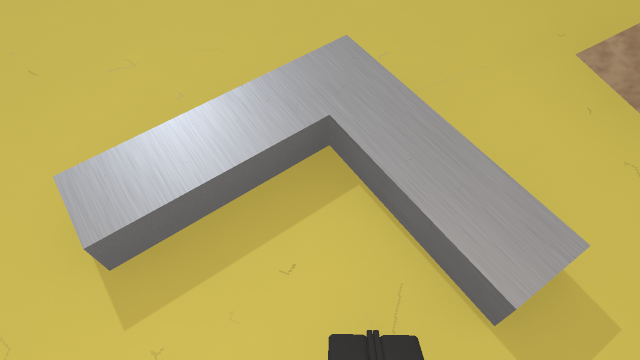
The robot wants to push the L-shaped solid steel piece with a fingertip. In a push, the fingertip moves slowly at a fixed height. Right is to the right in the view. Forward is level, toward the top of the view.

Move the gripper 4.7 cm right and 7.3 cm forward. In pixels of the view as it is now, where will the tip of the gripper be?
(498, 118)

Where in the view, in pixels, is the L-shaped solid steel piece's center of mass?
(319, 158)

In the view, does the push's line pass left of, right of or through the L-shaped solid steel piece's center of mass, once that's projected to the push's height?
Right of it

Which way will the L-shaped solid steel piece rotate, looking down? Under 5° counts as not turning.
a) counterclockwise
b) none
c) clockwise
a
